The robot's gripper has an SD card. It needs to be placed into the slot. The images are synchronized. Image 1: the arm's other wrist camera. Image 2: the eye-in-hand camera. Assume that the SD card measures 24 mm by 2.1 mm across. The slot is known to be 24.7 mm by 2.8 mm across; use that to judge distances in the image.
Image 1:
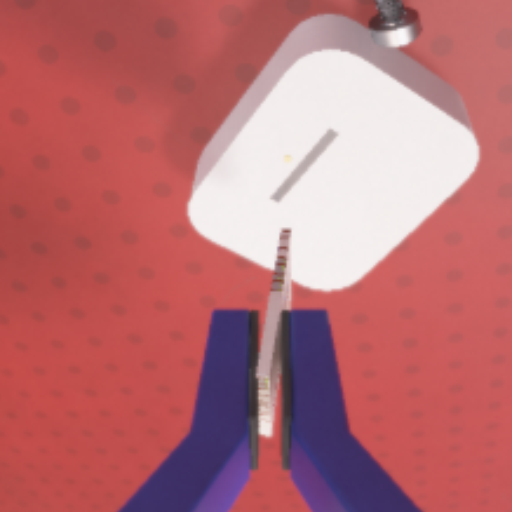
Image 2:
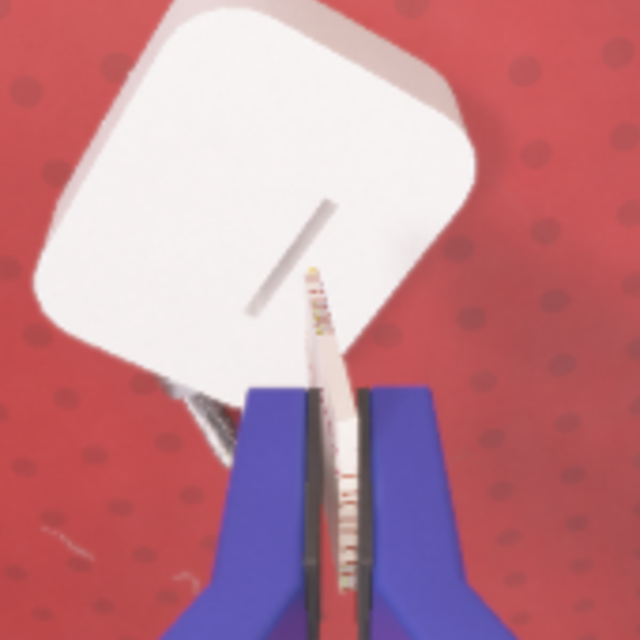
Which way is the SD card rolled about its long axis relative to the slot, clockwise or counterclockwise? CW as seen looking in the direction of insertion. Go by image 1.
counterclockwise
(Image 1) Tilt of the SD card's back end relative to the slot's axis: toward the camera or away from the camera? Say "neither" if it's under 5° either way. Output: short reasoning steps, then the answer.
Leading end at (286, 266)
30 mm back along its center line: (265, 398)
If it were straight, that would be at (279, 389)
The difference has a component of 10.6 px away from the camera
At about 3.13 px/mm, that's 10.6 / 3.13 = 3.4 mm
Its back end leans asin(3.4 / 30) = 7° that way, so its leading end points toward the camera
Answer: away
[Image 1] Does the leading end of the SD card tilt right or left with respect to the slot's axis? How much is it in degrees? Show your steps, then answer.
Leading end at (286, 266)
30 mm back along its center line: (265, 398)
If it were straight, that would be at (279, 389)
The difference has a component of 13.7 px left
At about 5.71 px/mm, that's 13.7 / 5.71 = 2.4 mm
Its back end leans asin(2.4 / 30) = 5° that way, so its leading end points right
Answer: 5° right
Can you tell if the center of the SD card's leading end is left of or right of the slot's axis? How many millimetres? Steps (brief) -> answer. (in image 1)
Leading end at (286, 266), slot at (303, 167)
Gap along the axis ≈ 27.8 mm
Pushed straight in, it lands at (290, 180)
Its miss has a component of 12.0 px left
Scale that way ≈ 4.34 px/mm
Offset = 12.0 / 4.34 = 2.8 mm
Answer: 2.8 mm left
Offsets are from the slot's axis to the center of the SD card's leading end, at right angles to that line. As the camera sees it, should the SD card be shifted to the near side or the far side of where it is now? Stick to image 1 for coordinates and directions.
the near side
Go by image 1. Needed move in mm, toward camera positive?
4.1 mm
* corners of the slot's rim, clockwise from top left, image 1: (329, 127), (339, 133), (278, 203), (269, 198)
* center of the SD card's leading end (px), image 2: (313, 353)
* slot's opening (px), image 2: (289, 260)
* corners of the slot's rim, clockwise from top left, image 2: (324, 196), (340, 204), (256, 319), (241, 312)
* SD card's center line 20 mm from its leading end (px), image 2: (333, 445)
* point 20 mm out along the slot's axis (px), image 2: (291, 341)
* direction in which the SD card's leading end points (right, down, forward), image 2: [-0.13, -0.46, 0.88]
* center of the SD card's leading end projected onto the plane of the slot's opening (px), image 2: (307, 237)
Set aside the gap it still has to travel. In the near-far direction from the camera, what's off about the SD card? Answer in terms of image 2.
It's too near the camera.
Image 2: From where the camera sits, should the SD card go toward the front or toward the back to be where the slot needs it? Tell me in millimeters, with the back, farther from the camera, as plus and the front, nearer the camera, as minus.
+4.1 mm
